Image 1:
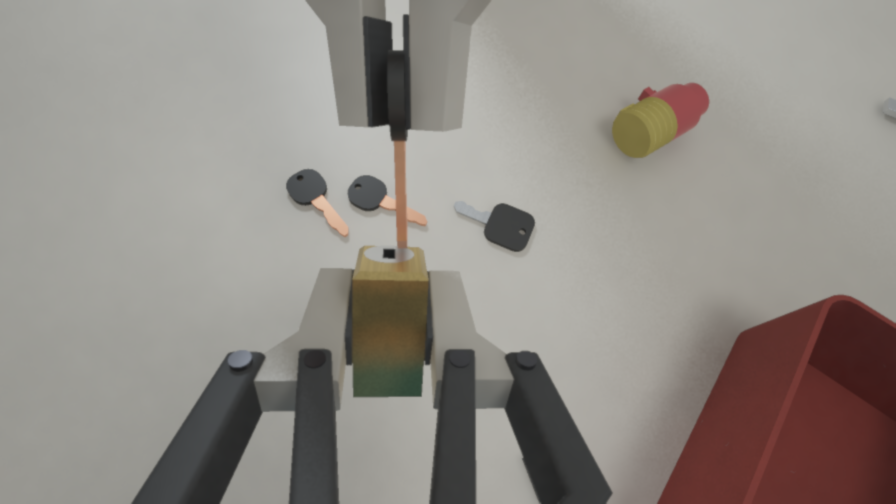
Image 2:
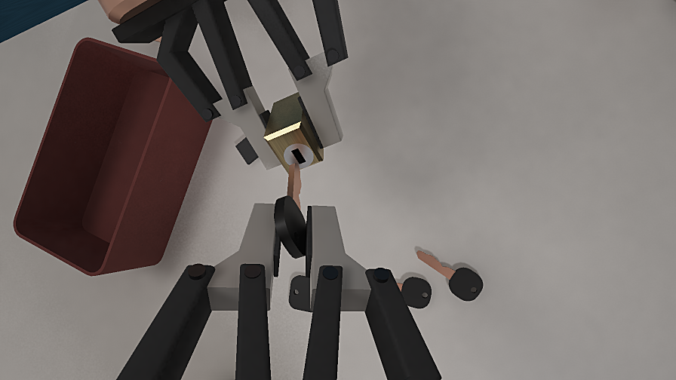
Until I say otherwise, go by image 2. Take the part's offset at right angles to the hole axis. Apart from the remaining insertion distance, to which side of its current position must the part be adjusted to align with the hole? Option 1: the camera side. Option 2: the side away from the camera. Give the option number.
1
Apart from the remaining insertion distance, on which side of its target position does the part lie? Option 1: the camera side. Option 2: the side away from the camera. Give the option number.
2
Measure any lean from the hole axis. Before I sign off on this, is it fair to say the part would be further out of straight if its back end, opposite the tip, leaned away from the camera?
No
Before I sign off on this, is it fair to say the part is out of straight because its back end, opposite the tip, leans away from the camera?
No
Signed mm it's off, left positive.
0.7 mm
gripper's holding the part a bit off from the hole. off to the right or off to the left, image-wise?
to the left
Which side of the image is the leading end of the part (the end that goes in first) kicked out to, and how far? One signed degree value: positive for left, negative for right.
3°
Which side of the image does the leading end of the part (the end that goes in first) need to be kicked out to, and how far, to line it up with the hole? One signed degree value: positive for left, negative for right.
-3°
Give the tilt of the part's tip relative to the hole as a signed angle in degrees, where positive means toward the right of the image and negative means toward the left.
-3°
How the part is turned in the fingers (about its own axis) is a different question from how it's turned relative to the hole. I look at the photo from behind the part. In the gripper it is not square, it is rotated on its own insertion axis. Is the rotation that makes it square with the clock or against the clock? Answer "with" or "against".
with
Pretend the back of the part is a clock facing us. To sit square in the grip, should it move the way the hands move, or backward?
It should move the way the hands move, 27°.
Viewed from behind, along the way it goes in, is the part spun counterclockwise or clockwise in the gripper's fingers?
counterclockwise
